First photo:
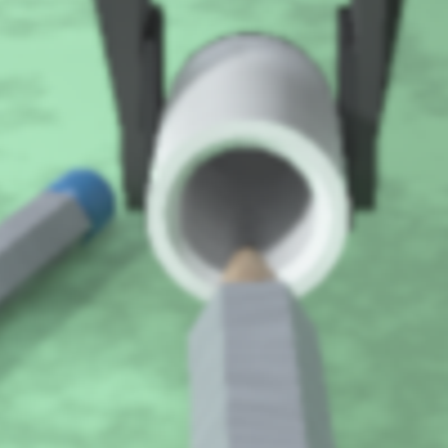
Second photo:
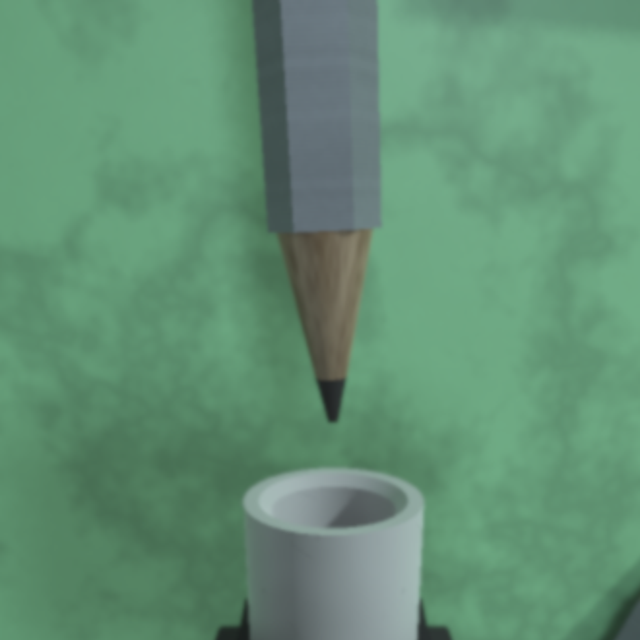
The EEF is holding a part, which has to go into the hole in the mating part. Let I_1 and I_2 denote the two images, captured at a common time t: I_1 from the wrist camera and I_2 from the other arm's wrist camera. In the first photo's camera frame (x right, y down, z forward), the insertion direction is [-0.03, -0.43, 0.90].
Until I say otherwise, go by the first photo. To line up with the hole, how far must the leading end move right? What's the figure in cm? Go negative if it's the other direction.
0.00
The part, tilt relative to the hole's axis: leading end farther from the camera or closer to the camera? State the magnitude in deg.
Closer, 2°
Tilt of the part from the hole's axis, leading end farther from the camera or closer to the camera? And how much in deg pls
Closer, 2°
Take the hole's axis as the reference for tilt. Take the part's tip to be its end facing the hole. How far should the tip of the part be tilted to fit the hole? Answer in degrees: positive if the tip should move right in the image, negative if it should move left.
+3°
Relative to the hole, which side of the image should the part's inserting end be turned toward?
Right
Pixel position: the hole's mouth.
(247,217)
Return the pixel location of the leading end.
(247,245)
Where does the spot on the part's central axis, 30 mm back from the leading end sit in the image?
(259,401)
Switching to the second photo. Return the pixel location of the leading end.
(332,421)
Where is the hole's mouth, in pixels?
(333,498)
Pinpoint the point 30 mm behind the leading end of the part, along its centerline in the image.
(318,80)
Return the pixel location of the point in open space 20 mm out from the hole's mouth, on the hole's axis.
(333,302)
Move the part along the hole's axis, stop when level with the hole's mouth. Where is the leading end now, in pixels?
(333,499)
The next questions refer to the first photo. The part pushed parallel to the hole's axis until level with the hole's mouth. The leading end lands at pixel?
(248,214)
